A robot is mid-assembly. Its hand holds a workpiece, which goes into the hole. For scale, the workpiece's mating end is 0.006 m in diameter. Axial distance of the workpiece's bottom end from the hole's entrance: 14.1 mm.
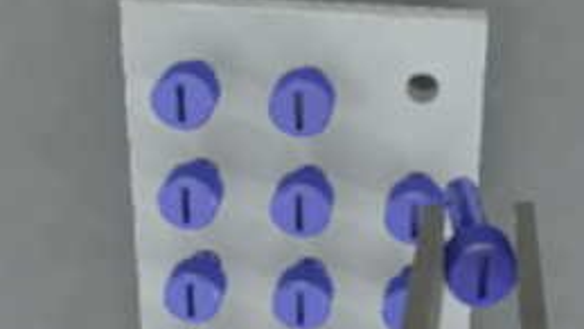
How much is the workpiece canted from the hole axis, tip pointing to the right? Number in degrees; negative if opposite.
-10
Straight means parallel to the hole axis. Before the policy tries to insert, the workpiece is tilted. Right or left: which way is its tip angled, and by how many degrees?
Left, 10 degrees
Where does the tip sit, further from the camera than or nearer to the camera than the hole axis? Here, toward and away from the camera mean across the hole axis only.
further
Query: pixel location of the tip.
(460, 191)
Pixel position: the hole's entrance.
(422, 88)
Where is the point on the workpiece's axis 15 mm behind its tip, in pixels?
(473, 243)
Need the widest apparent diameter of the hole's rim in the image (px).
34 px
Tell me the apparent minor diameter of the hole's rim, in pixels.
30 px
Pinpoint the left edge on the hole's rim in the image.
(405, 86)
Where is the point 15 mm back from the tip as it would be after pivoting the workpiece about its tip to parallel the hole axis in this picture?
(457, 245)
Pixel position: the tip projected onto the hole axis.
(417, 127)
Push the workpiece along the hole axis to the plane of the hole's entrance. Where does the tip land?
(462, 147)
